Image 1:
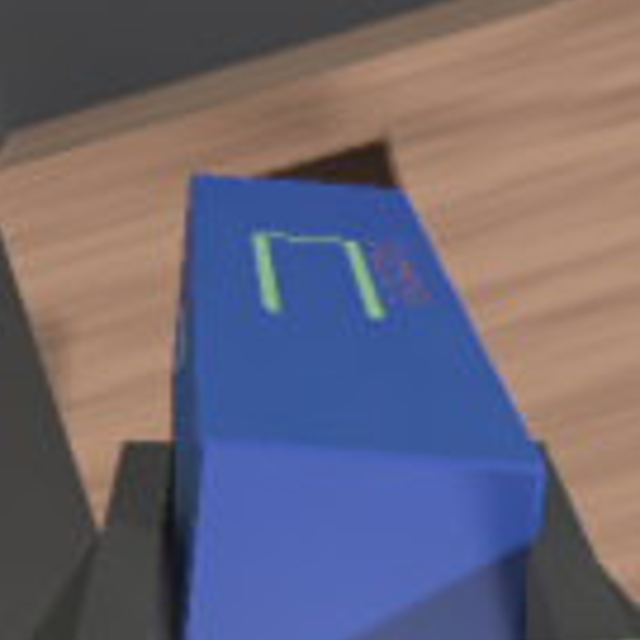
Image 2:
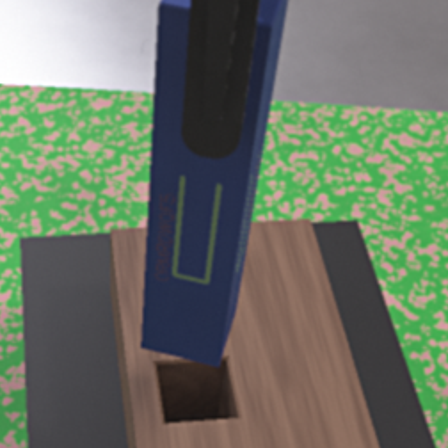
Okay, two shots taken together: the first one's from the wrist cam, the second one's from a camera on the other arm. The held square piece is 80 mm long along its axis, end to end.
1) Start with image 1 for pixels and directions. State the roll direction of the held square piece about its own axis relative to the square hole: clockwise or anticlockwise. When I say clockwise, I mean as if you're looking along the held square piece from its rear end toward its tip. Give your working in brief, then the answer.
Across its tip, its midline runs from [180, 276] to [392, 294]
Matched to the square hole, that would run from [184, 316] to [388, 254]
So it's rolled about 22° clockwise
So: Clockwise
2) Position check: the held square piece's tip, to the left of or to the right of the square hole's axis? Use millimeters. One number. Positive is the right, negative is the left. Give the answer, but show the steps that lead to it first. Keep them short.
Tip at [286, 285], square hole at [316, 259]
Gap along the axis ≈ 25.5 mm
Pushed straight in, it lands at [283, 227]
Its miss has a component of 32.9 px to the left
Scale that way ≈ 10.82 px/mm
Offset = 32.9 / 10.82 = 3.0 mm
So: -3.0
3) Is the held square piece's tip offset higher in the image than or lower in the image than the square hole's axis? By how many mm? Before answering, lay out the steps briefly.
Tip at [286, 285], square hole at [316, 259]
Gap along the axis ≈ 25.5 mm
Pushed straight in, it lands at [283, 227]
Its miss has a component of 32.0 px toward the top of the picture
Scale that way ≈ 10.62 px/mm
Offset = 32.0 / 10.62 = 3.0 mm
So: 3.0 mm higher
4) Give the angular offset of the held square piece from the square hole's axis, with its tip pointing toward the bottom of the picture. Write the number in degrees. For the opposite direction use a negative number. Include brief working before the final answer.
Tip at [286, 285]
50 mm back along its center line: [321, 455]
If it were straight, that would be at [294, 453]
The difference has a component of 2.6 px toward the bottom of the picture
At about 15.44 px/mm, that's 2.6 / 15.44 = 0.2 mm
Its rear end leans asin(0.2 / 50) = 0° that way
So: 0
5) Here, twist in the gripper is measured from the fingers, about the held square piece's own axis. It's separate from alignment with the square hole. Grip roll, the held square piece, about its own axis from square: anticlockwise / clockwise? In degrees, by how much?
5° clockwise
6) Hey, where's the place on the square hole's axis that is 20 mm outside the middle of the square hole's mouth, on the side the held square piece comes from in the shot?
[321, 306]
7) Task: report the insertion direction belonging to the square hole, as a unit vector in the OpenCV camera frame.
[0.00, -0.20, 0.98]
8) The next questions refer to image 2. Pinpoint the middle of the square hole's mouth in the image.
[196, 389]
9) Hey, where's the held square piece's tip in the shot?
[189, 330]
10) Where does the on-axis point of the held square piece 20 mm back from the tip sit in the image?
[196, 265]
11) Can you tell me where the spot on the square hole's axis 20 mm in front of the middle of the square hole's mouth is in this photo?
[202, 337]
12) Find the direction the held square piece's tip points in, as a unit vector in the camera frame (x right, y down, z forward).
[-0.05, 0.62, 0.79]
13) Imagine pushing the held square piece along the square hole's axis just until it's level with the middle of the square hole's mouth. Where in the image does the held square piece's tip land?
[182, 397]
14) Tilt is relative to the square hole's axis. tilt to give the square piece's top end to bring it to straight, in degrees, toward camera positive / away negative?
+2°
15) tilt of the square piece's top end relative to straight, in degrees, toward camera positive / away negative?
-2°
